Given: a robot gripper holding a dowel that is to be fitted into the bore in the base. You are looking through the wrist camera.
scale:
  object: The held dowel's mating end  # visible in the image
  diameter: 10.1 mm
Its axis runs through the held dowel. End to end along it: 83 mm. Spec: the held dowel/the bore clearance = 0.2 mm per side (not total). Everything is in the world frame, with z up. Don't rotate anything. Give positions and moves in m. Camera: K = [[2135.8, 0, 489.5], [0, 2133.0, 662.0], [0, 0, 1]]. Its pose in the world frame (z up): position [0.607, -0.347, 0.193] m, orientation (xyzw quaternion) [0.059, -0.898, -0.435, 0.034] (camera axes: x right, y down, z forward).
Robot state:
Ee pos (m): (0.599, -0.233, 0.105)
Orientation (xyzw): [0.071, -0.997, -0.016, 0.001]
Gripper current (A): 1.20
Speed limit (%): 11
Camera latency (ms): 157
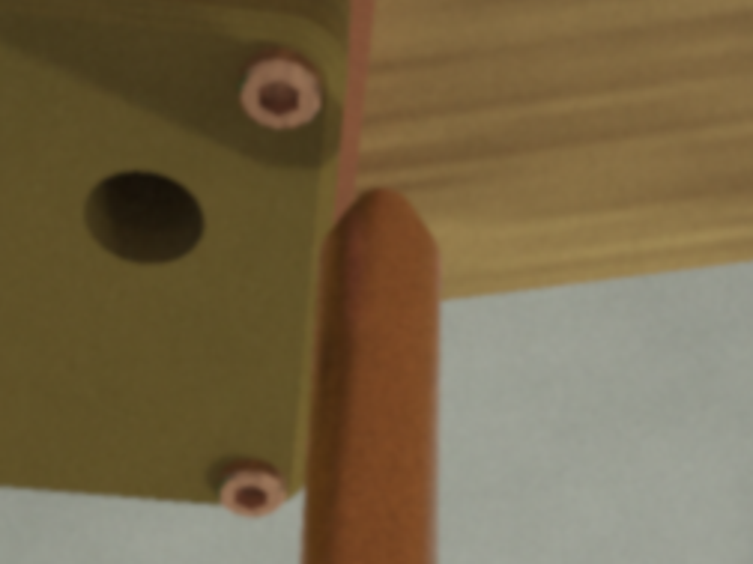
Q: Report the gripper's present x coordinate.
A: 0.599
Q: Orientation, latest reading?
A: [0.071, -0.997, -0.016, 0.001]
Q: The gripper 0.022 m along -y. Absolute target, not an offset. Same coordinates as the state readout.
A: (0.599, -0.255, 0.105)
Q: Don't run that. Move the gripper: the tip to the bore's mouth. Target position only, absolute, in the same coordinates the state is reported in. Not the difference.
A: (0.619, -0.225, 0.099)
